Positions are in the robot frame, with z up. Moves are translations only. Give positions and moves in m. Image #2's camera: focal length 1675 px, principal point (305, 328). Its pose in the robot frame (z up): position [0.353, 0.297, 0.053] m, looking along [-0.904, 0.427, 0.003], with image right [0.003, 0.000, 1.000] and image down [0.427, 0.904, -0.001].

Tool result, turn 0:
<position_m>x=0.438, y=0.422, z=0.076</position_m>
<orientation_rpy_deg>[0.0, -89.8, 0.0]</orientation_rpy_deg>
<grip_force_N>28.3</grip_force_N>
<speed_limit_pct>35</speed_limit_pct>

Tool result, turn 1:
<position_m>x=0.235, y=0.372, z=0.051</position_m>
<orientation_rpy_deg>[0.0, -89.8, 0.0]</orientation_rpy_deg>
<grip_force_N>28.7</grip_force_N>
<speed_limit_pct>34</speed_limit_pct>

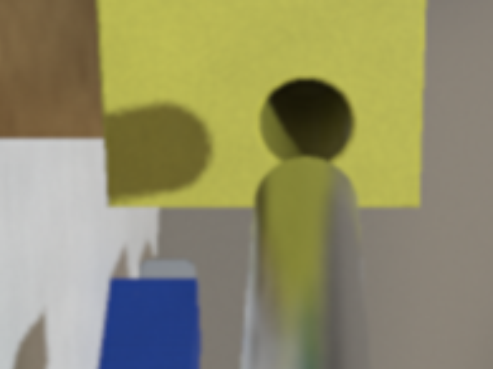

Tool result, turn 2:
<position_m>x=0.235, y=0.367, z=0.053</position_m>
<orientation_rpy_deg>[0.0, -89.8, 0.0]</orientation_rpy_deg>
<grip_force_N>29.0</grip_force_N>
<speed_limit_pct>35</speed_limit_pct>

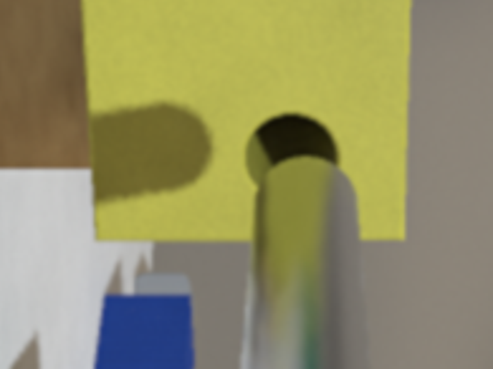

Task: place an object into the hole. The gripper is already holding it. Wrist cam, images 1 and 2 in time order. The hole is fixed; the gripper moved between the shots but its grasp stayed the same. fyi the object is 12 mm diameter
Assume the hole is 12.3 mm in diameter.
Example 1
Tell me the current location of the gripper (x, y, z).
x=0.235, y=0.367, z=0.053
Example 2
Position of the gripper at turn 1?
x=0.235, y=0.372, z=0.051
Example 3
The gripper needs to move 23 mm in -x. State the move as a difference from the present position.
x=-0.023, y=0.000, z=0.000
